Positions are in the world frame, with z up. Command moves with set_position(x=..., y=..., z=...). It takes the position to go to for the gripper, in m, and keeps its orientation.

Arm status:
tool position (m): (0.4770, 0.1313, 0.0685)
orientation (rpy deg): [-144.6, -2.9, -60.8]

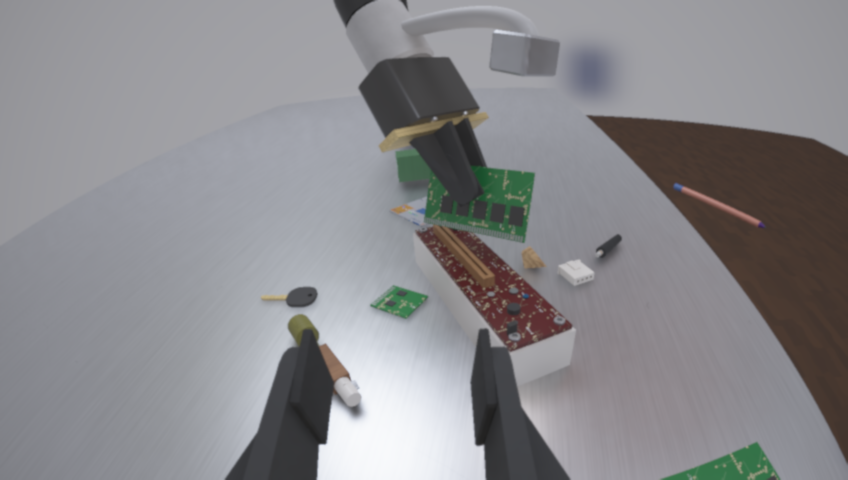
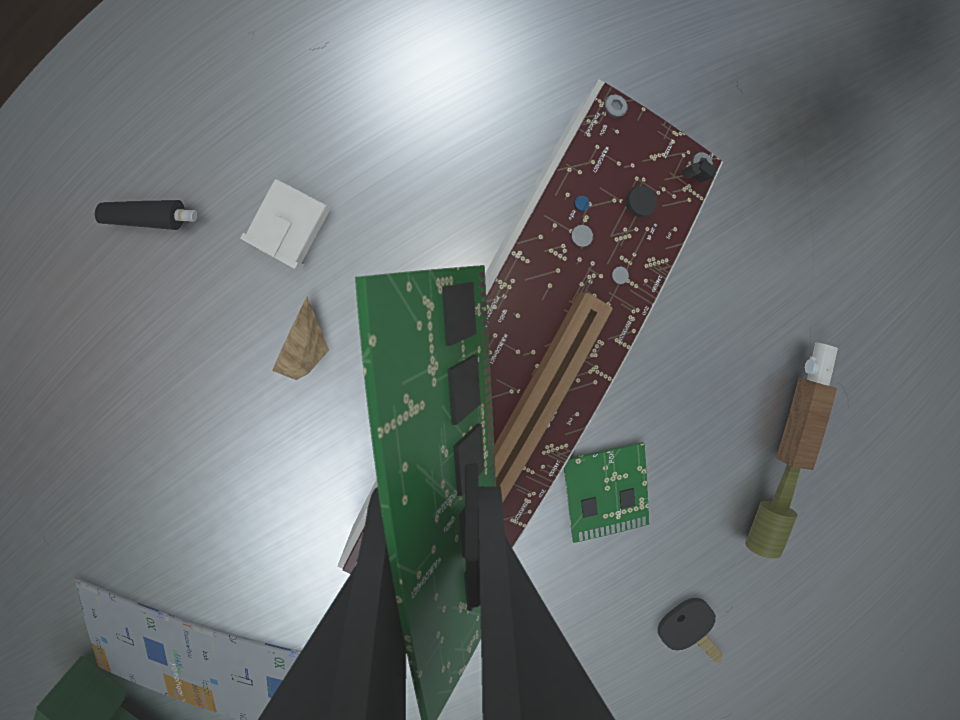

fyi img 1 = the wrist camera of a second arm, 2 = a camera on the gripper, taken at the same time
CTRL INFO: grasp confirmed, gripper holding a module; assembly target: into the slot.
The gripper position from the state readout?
(0.4770, 0.1313, 0.0685)
